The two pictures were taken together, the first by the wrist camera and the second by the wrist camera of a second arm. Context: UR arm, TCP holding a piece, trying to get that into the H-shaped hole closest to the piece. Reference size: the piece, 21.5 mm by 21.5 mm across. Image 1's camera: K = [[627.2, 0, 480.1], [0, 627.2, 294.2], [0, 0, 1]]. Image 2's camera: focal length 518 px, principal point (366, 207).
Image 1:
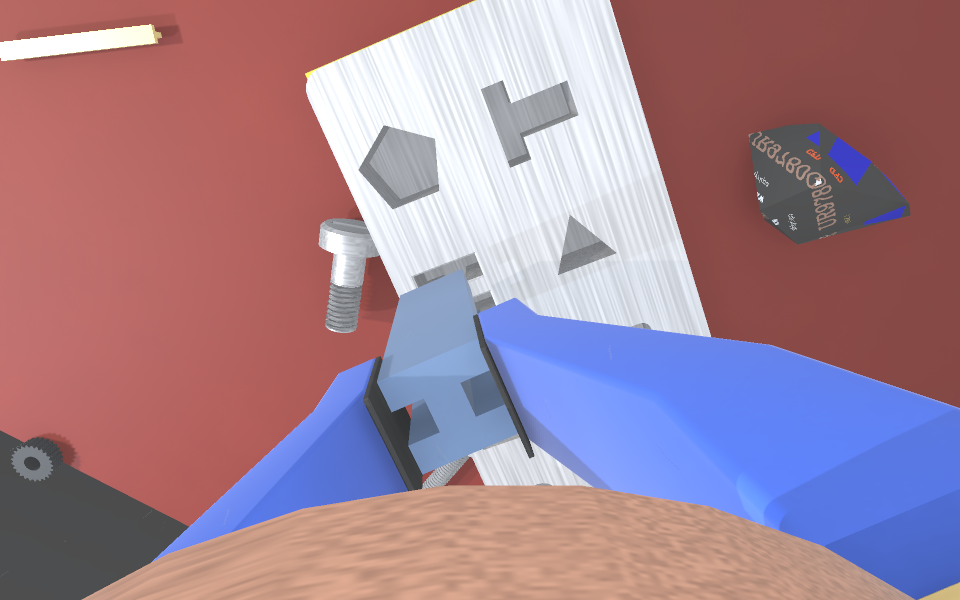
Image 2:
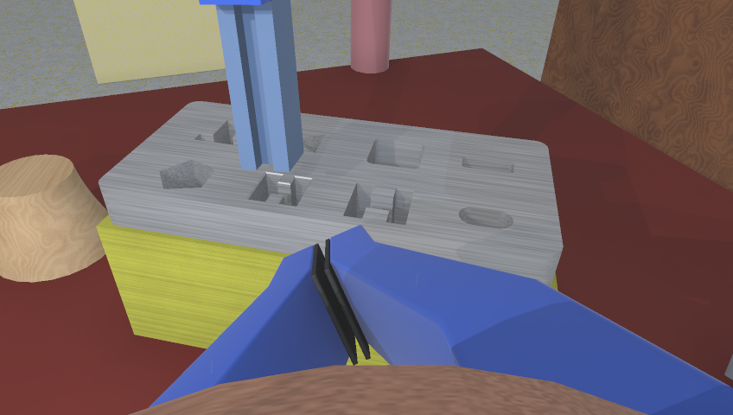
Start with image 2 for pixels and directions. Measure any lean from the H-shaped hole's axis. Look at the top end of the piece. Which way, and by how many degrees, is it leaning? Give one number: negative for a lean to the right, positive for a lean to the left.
+2°
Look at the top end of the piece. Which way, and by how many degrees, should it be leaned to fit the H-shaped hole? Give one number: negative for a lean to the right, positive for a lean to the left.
-2°
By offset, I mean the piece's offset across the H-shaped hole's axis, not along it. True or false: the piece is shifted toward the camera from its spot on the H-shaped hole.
True
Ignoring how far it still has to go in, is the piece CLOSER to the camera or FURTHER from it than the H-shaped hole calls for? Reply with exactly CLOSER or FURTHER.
CLOSER
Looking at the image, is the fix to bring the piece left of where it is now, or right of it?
The fix is to bring it right.
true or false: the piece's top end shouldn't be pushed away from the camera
true
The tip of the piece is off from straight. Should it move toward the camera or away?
away
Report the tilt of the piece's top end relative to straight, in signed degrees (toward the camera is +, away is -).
-7°
